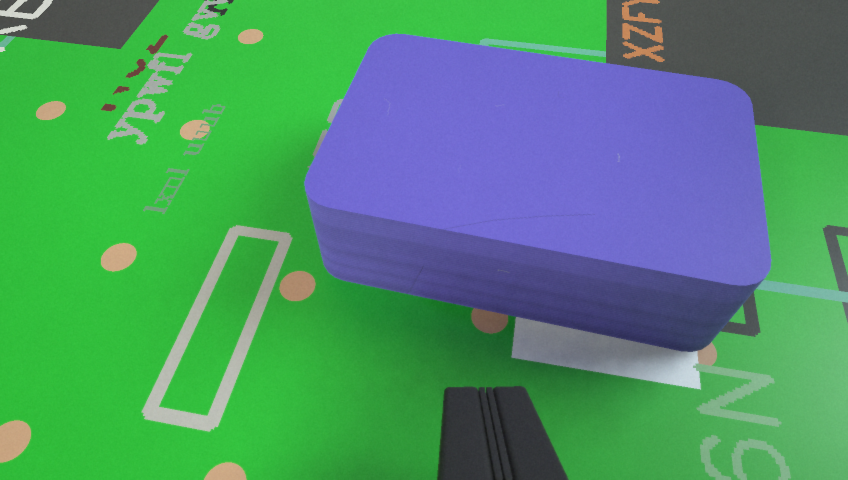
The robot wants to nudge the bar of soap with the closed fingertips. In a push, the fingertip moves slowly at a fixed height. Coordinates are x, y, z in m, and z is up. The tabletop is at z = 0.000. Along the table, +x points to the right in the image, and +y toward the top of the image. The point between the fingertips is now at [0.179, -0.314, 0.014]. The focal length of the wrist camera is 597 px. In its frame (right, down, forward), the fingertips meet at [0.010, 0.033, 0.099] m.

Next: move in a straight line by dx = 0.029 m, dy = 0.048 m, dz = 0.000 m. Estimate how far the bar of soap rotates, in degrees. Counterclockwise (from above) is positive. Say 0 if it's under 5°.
26
